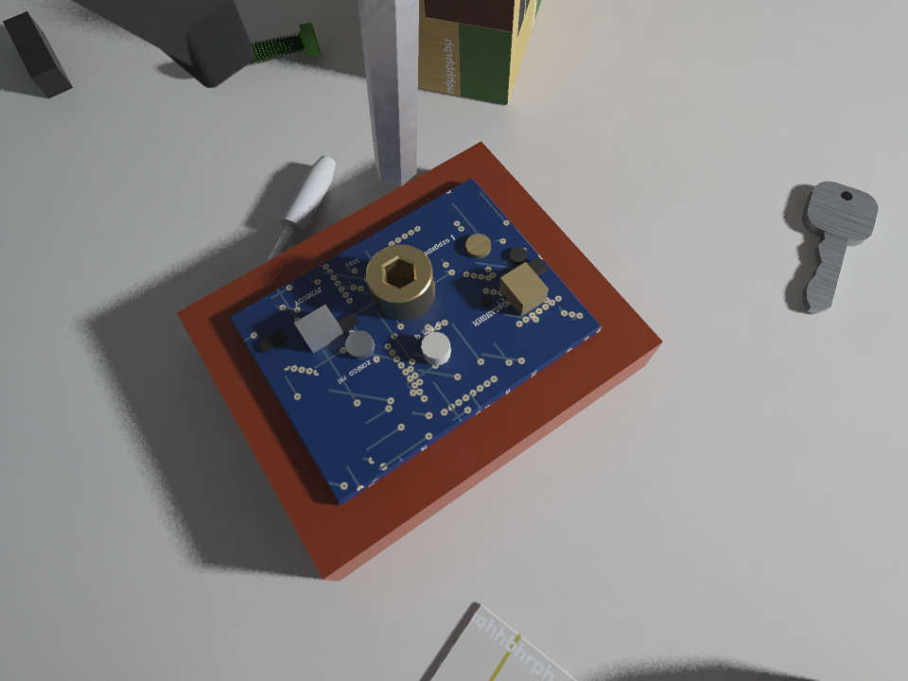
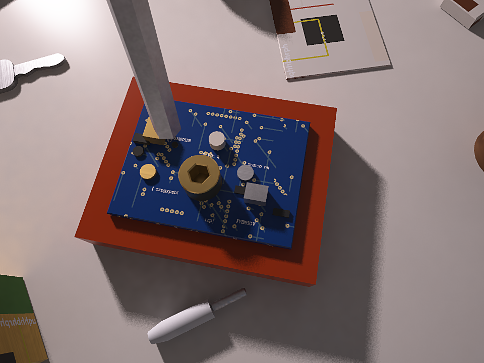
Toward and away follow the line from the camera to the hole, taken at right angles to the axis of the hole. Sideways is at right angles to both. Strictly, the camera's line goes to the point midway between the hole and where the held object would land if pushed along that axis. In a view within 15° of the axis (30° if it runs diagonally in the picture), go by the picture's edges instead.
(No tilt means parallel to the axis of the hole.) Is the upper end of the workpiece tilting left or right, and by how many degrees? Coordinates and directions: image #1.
Right, 4.0 degrees
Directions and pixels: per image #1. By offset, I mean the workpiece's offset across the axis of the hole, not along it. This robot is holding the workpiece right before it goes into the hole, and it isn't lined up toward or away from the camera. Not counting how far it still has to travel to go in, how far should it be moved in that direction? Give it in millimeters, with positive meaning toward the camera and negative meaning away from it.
+1.9 mm
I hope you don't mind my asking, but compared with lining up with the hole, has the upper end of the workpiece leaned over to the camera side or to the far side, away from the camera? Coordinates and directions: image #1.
Camera side
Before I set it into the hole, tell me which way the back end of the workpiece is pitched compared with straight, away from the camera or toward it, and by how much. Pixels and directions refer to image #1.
Toward the camera by 8.7°
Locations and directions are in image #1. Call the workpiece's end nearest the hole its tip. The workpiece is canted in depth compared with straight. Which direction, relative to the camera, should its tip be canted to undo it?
Toward the camera
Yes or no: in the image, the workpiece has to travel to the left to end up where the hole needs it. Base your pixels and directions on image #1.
Yes
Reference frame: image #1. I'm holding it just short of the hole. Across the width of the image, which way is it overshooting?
To the right.
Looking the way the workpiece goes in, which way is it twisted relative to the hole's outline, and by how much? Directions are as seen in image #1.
Counterclockwise, 12.3°
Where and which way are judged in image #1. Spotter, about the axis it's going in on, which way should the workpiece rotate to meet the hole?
Clockwise
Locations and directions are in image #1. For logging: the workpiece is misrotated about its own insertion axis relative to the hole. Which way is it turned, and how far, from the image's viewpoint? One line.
counterclockwise 12.3 degrees
